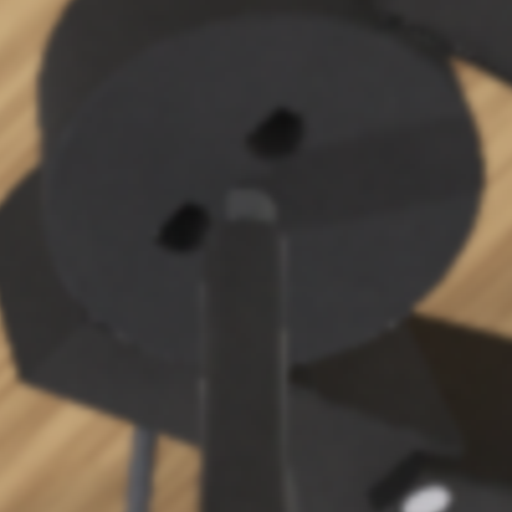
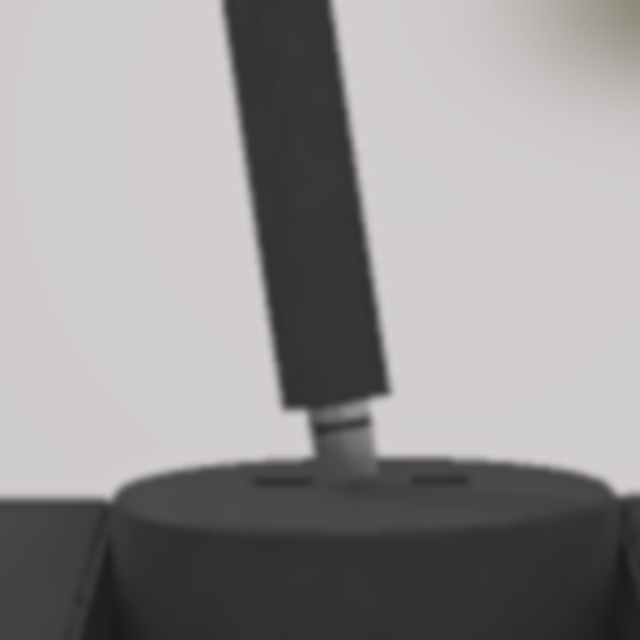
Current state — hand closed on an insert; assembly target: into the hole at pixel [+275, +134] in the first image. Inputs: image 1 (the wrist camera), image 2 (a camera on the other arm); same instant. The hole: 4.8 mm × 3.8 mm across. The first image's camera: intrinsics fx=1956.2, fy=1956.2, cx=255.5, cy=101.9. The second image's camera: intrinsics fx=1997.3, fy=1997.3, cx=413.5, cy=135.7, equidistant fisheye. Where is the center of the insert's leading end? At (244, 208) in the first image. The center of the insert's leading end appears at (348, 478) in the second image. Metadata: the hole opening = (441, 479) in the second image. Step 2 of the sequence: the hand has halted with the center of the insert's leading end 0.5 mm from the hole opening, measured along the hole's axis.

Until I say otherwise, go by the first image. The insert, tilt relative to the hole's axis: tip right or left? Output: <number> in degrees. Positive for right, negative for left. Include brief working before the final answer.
Tip at (244, 208)
20 mm back along its center line: (244, 399)
If it were straight, that would be at (280, 381)
The difference has a component of 39.2 px left
At about 14.19 px/mm, that's 39.2 / 14.19 = 2.8 mm
Its back end leans asin(2.8 / 20) = 8° that way, so its tip points right
=> +8

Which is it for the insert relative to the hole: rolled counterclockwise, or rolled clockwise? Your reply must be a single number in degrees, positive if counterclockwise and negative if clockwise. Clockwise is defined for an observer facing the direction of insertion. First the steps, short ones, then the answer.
Across its tip, its midline runs from (222, 209) to (267, 208)
Matched to the hole, that would run from (227, 197) to (262, 219)
So it's rolled about 43° counterclockwise
=> +43

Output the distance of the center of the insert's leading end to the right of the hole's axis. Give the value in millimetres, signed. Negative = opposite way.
-3.6

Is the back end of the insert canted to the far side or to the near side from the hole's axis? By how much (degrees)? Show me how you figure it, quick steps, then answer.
Tip at (244, 208)
20 mm back along its center line: (244, 399)
If it were straight, that would be at (280, 381)
The difference has a component of 11.7 px to the far side
At about 10.38 px/mm, that's 11.7 / 10.38 = 1.1 mm
Its back end leans asin(1.1 / 20) = 3° that way, so its tip points to the near side
=> Far side, 3°

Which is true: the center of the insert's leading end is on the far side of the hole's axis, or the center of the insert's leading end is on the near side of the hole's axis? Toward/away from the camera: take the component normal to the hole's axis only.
Far side

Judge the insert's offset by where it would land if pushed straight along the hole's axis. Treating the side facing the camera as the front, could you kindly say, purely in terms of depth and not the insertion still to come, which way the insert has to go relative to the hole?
Toward the front
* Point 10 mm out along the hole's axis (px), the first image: (294, 213)
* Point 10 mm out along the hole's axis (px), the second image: (440, 341)
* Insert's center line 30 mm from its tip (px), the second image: (285, 60)
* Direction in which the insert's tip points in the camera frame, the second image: [0.15, 0.99, -0.07]
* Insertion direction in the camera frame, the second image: [0.01, 1.00, -0.03]
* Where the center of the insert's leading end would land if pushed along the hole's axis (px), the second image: (348, 485)
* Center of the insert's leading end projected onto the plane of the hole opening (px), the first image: (244, 204)
